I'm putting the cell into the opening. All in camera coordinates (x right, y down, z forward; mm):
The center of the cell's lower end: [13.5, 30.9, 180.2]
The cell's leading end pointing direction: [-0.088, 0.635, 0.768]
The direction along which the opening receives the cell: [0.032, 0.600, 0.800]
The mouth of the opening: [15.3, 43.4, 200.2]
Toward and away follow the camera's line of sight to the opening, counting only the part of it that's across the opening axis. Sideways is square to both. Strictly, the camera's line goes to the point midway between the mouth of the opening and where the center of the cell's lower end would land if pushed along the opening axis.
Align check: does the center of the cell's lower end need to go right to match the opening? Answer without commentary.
Yes
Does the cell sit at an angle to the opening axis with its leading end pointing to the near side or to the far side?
Near side
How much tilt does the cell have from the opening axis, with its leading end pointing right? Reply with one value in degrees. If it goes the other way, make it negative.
-7
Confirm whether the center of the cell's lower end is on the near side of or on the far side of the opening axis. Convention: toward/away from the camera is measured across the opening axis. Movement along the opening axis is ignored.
Near side
